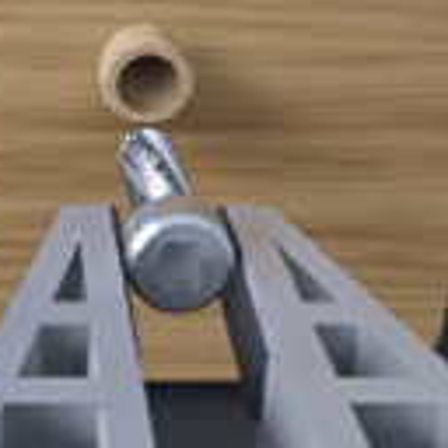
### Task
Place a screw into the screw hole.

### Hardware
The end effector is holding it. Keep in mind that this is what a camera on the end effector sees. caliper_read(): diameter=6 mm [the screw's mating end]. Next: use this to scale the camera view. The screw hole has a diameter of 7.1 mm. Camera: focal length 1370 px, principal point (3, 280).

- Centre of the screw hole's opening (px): (148, 84)
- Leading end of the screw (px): (146, 154)
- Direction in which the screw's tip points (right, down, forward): [0.00, -0.38, 0.92]
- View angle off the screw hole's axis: 23°
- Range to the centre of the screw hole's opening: 15.4 cm
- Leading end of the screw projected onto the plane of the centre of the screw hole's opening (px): (139, 124)
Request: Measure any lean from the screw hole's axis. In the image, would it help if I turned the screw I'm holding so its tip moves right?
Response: Yes
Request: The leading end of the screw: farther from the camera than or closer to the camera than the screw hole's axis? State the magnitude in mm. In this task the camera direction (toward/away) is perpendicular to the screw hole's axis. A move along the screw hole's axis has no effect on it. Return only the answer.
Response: Farther, 4.5 mm
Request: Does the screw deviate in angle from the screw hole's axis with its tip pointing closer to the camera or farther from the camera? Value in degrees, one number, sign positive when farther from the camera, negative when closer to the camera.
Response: 8
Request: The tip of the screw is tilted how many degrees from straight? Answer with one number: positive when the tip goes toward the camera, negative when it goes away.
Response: -8°
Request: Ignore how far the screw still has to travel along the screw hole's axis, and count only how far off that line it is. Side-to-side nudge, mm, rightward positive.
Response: 1.8 mm
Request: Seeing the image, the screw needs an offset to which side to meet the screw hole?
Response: The right
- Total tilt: 8°
